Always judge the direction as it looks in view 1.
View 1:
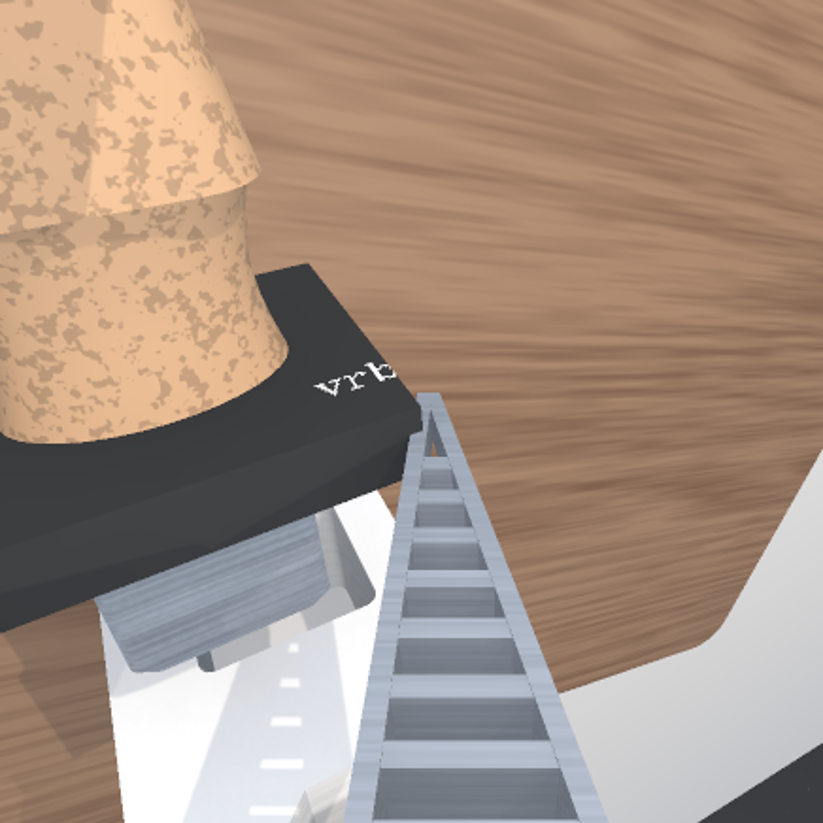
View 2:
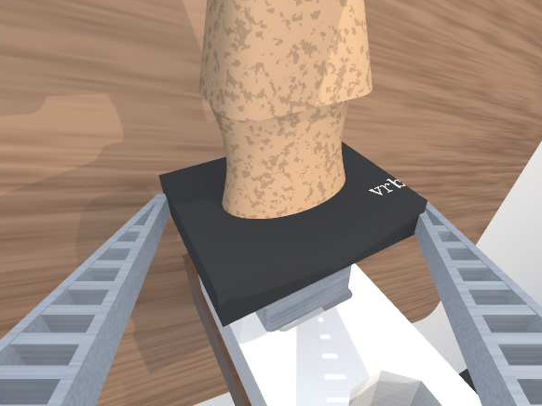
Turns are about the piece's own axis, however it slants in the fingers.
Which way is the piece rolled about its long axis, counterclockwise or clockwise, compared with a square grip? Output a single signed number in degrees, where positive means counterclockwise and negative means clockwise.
+30
